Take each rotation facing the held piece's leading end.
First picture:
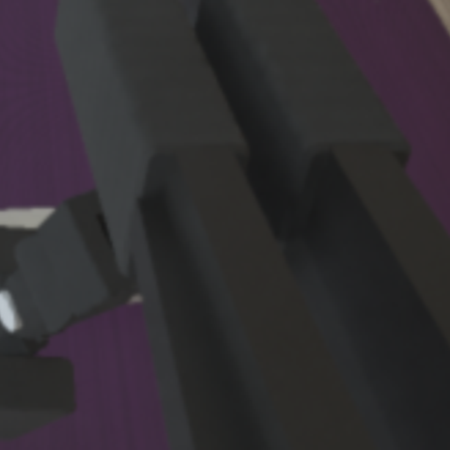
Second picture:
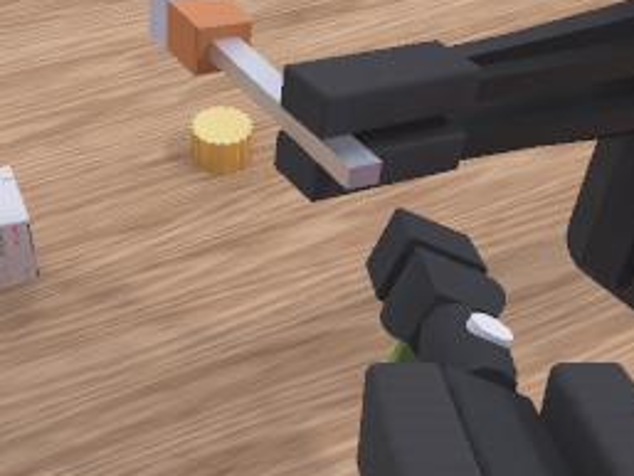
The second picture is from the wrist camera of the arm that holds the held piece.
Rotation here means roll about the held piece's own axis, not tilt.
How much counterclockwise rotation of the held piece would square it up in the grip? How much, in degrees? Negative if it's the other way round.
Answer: -23
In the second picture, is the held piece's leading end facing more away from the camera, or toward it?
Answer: away
